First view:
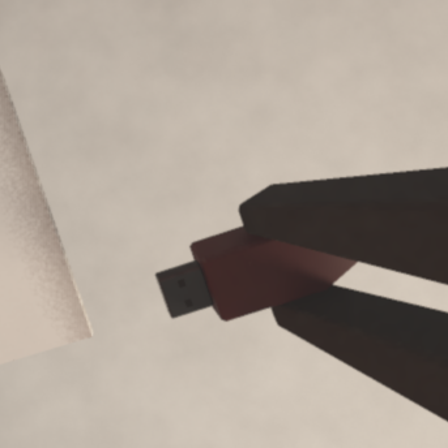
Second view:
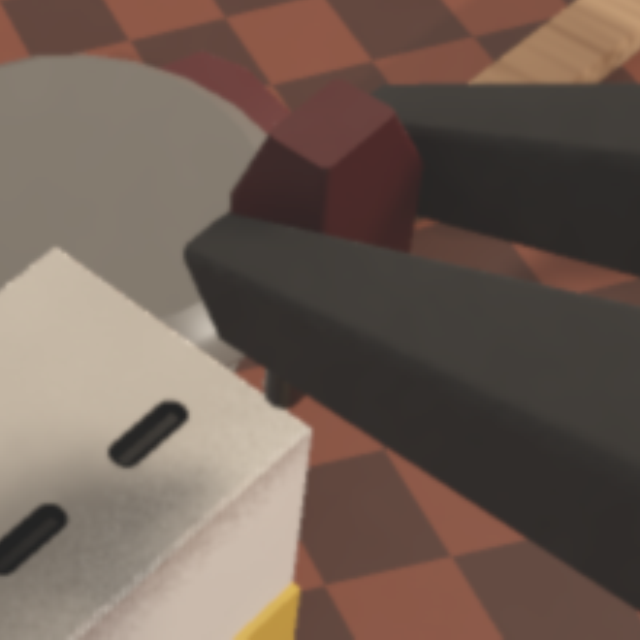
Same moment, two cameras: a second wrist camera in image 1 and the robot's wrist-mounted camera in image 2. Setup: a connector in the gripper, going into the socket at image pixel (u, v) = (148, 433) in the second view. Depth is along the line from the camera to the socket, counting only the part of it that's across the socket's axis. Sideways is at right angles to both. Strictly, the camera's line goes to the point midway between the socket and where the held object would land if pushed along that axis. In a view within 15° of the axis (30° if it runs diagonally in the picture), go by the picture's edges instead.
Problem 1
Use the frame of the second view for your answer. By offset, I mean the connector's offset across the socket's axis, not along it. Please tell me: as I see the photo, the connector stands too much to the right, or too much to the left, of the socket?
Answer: Too much to the right
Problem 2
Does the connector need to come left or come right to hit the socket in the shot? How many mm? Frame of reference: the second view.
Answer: Left, 11 mm
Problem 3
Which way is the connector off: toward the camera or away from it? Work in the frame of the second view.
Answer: Toward the camera, 1 mm.
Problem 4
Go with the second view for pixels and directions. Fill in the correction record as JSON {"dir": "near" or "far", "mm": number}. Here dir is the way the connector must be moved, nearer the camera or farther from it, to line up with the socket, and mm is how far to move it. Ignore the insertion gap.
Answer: {"dir": "far", "mm": 1}
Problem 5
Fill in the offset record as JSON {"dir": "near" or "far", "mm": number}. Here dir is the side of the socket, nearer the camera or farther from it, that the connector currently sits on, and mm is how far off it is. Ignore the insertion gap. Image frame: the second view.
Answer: {"dir": "near", "mm": 1}
